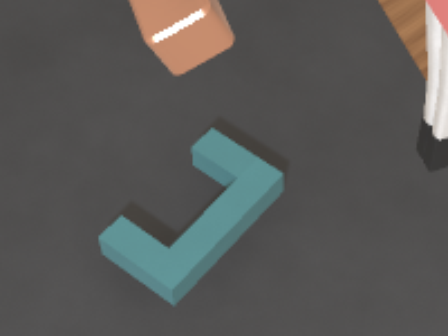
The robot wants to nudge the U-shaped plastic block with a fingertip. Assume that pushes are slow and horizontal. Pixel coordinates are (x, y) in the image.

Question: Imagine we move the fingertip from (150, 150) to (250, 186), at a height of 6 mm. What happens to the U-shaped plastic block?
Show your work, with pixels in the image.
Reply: In the image, it goes mostly right.
The center of mass is at (202, 219).
The push's line passes above the center of mass.
Pushing right, above the center of mass, turns it clockwise.
Answer: It slides, and turns clockwise by about 35° (seen from above).
